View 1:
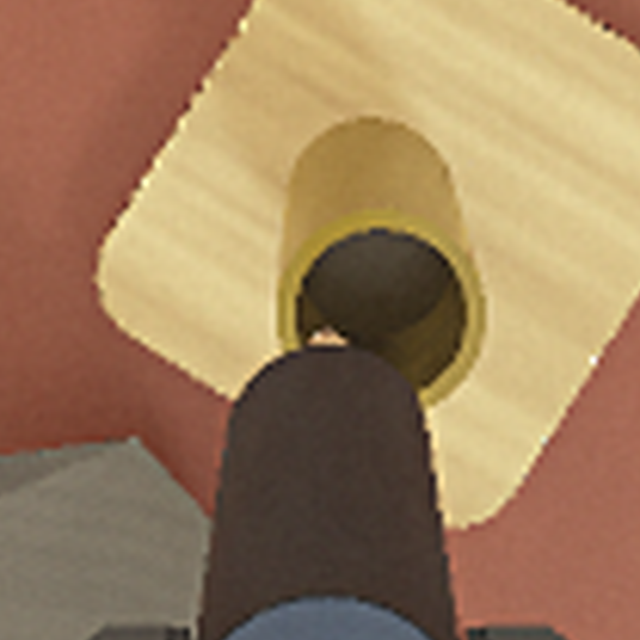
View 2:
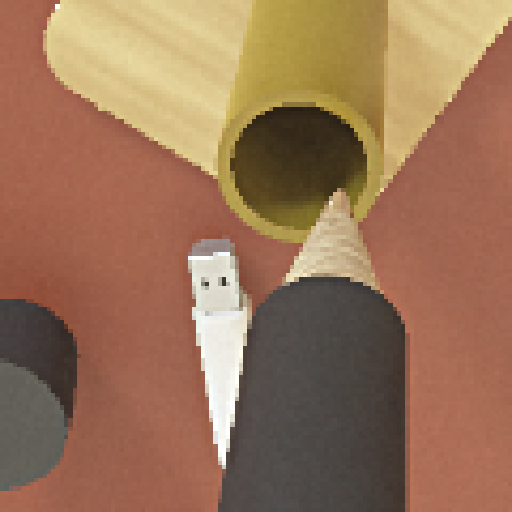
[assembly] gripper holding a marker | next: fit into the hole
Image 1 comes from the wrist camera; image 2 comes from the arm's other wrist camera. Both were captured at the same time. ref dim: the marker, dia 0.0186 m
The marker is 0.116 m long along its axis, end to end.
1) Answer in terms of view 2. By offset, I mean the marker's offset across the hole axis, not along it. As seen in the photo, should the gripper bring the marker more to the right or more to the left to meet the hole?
It should bring it more to the left.

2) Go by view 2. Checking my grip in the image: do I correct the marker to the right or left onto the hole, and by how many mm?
Left, 5.9 mm

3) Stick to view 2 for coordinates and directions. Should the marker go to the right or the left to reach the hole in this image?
The left
